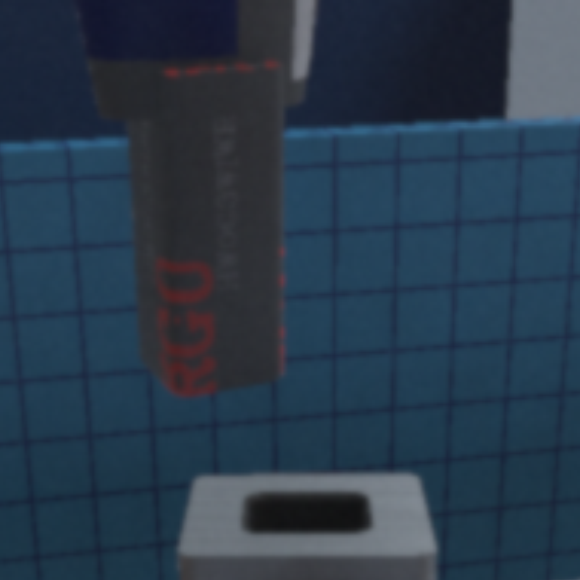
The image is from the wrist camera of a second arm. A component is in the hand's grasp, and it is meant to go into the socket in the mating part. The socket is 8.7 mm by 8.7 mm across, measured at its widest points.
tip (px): (210, 369)
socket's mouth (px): (306, 512)
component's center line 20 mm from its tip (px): (202, 77)
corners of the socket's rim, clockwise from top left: (250, 493), (363, 492), (368, 532), (245, 532)
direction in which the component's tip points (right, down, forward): [0.00, 0.87, 0.49]
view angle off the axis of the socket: 71°
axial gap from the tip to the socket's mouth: 10.9 mm
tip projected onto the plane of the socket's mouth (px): (215, 514)
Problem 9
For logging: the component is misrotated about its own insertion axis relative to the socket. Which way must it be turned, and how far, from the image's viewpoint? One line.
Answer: clockwise 26 degrees
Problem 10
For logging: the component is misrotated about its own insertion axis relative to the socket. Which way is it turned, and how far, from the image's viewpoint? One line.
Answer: counterclockwise 26 degrees
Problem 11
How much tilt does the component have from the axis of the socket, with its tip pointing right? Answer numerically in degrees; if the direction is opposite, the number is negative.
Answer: -1
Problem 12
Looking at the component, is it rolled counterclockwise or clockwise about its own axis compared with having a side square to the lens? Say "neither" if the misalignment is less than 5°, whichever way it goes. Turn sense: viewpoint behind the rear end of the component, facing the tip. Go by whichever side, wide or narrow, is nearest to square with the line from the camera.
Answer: counterclockwise
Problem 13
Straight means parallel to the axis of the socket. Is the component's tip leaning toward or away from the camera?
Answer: It's leaning away from the camera.
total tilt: 8°
